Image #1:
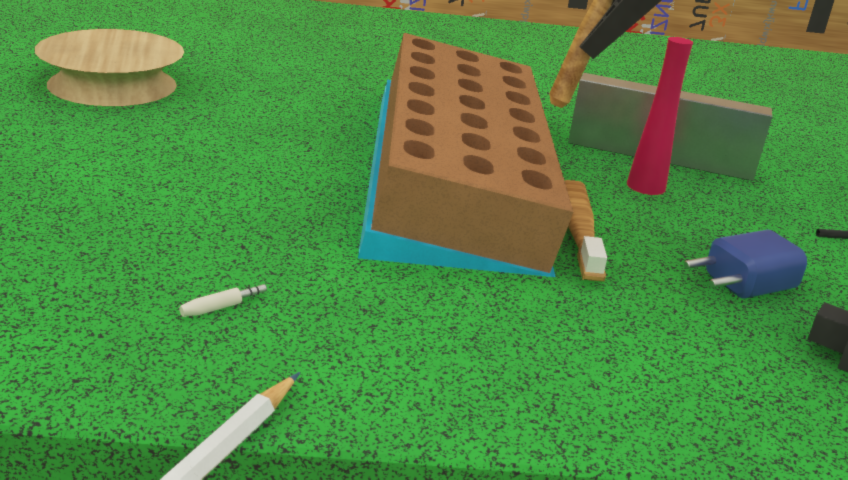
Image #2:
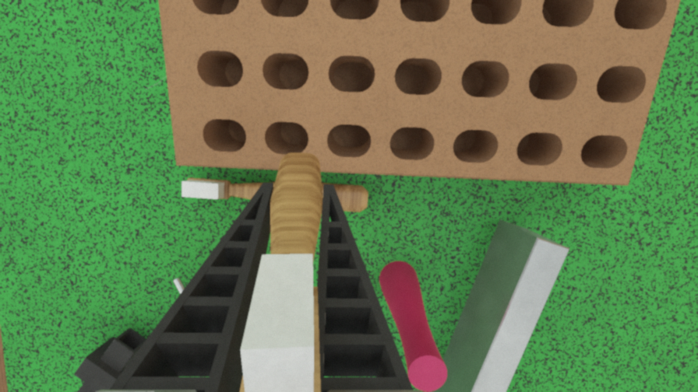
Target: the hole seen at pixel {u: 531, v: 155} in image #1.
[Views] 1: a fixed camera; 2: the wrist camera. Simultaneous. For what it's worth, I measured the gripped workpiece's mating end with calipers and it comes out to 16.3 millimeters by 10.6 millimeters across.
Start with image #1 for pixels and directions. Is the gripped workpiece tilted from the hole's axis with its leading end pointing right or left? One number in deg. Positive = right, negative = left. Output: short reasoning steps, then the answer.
Leading end at (556, 104)
50 mm back along its center line: (596, 17)
If it were straight, that would be at (587, 15)
The difference has a component of 8.3 px right
At about 1.94 px/mm, that's 8.3 / 1.94 = 4.3 mm
Its back end leans asin(4.3 / 50) = 5° that way, so its leading end points left
Answer: -5
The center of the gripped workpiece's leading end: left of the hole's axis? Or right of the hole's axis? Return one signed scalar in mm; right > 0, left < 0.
3.5
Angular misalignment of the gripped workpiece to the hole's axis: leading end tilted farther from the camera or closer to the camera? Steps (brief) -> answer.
If it were straight, the gripped workpiece would be seen about 73° from end-on
It's seen about 83° from end-on
Its back end leans 83 - 73 = 10° farther from the camera, so its leading end points closer to the camera
Answer: Closer
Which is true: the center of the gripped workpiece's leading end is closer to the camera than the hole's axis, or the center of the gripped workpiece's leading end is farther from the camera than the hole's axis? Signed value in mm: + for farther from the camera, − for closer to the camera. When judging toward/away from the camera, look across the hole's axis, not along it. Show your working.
Image #1: leading end at (556, 104), hole at (531, 155)
Image #2: leading end at (300, 162), hole at (286, 138)
Let g be the gap along the axis, d the offset away from image #1's camera, and s the offset to the right in image #1
s ≈ 3.5 mm
In image #1 it looks 30.1 mm out along the axis: 0.94 g + 0.35 d = 30.1
In image #2 it looks 0.4 mm out along the axis: 0.24 g - 0.69 d + 0.69 s = 0.4
Solving: g = 27.4 mm, d = 12.4 mm
Answer: 12.4
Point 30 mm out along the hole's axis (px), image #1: (549, 104)
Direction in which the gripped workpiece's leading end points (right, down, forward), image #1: [-0.37, 0.88, 0.31]
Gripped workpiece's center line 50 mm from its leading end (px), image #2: (296, 215)
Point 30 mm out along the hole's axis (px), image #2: (271, 147)
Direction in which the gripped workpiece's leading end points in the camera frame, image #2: [-0.10, -0.40, 0.91]
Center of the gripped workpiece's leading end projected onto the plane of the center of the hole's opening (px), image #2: (309, 151)
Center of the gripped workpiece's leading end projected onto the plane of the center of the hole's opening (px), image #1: (540, 150)
